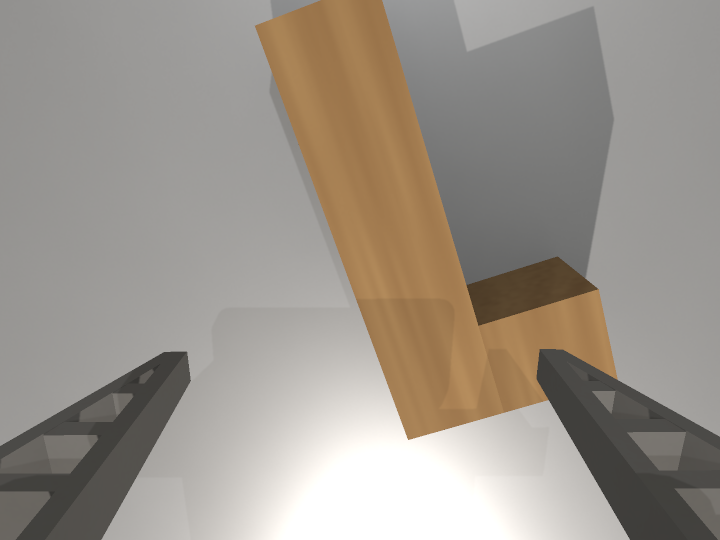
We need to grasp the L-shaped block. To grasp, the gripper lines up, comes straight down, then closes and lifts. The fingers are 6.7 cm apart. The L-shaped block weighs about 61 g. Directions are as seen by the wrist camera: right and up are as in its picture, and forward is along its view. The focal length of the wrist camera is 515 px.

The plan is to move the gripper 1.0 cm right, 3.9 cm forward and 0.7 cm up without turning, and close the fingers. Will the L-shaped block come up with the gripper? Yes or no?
No
